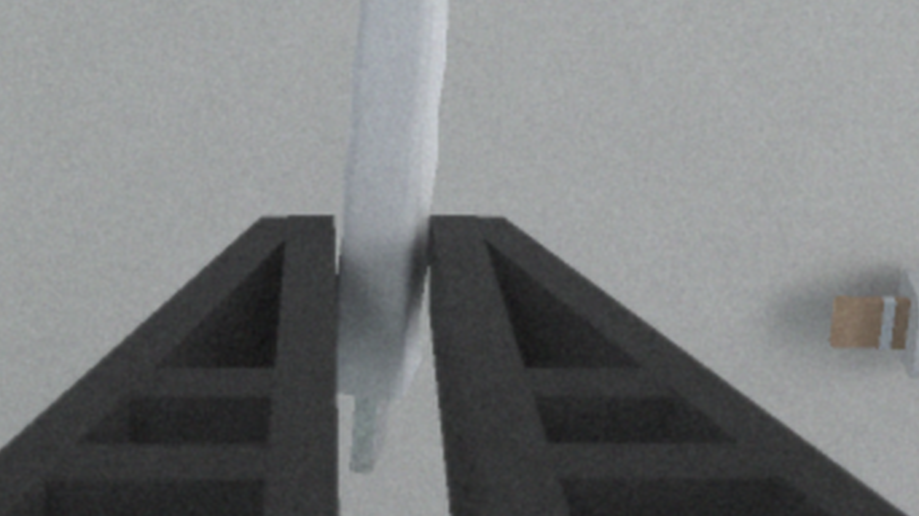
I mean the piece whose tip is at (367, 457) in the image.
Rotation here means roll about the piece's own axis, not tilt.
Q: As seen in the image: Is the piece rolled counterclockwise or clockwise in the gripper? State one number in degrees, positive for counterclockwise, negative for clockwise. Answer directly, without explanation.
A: -13

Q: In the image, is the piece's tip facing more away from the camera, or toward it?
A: Away

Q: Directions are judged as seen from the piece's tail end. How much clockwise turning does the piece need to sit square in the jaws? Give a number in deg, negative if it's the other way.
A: -13

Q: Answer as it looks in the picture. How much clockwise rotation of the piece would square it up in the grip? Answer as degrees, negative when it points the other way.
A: -13

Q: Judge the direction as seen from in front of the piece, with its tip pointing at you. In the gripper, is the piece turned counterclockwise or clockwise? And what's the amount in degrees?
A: Counterclockwise, 13°
